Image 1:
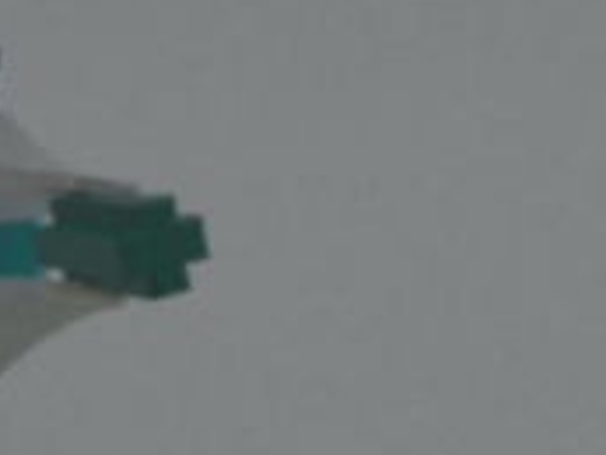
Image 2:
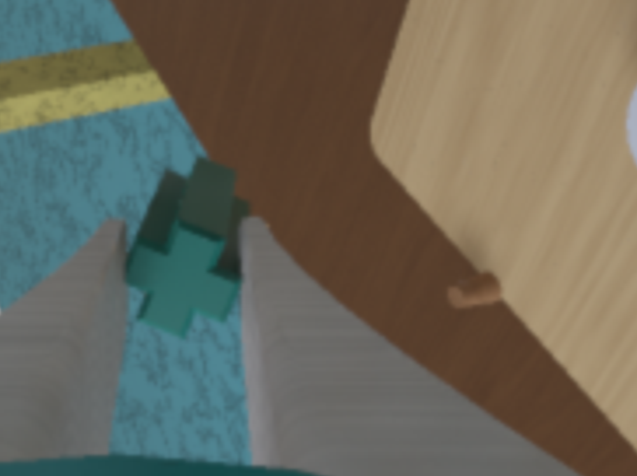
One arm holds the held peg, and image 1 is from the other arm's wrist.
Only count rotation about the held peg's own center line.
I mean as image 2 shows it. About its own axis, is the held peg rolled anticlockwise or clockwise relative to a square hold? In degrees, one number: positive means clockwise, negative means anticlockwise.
+22
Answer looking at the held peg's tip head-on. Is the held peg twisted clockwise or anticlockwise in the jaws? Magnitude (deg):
22° anticlockwise
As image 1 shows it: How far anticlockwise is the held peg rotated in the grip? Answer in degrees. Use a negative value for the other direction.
+22
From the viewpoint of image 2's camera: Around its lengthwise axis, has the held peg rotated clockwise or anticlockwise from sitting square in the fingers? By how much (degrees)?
22° clockwise
